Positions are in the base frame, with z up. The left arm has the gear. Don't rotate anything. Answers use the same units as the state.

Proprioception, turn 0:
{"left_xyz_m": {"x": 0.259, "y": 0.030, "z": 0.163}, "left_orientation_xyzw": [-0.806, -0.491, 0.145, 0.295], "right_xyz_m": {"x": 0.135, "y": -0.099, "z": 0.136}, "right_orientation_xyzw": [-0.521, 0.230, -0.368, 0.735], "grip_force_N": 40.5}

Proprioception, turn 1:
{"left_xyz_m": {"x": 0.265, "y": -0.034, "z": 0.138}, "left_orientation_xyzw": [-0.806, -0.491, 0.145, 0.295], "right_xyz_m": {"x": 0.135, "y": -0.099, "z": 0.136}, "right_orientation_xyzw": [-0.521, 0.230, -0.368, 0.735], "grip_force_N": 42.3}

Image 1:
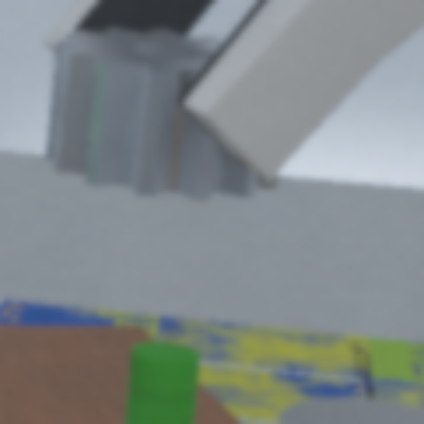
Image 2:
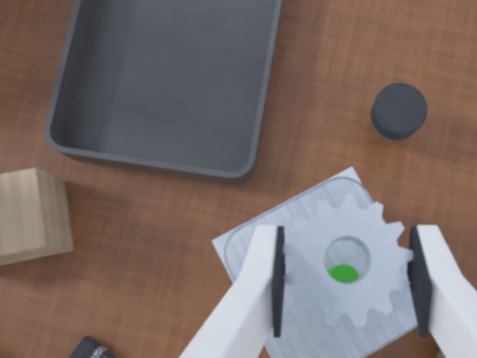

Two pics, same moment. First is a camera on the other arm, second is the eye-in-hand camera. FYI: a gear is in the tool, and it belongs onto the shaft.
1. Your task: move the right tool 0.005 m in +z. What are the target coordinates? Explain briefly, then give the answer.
Now at {"x": 0.135, "y": -0.099, "z": 0.136}
Move by {"x": 0.000, "y": 0.000, "z": 0.005}
x: 0.135 + 0.000 = 0.135
y: -0.099 + 0.000 = -0.099
z: 0.136 + 0.005 = 0.141
=> {"x": 0.135, "y": -0.099, "z": 0.141}
